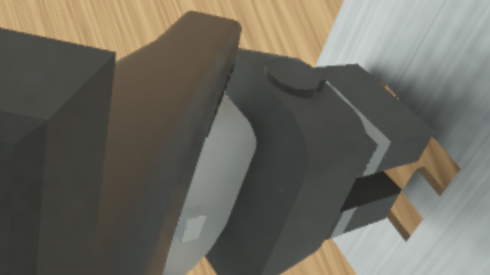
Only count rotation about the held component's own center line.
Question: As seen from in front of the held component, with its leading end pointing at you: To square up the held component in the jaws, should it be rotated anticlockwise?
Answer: no

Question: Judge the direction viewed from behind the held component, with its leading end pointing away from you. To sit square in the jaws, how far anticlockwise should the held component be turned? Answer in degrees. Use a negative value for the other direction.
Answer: 11.4

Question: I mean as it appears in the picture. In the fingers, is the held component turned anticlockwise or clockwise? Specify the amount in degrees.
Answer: 11.4 degrees clockwise
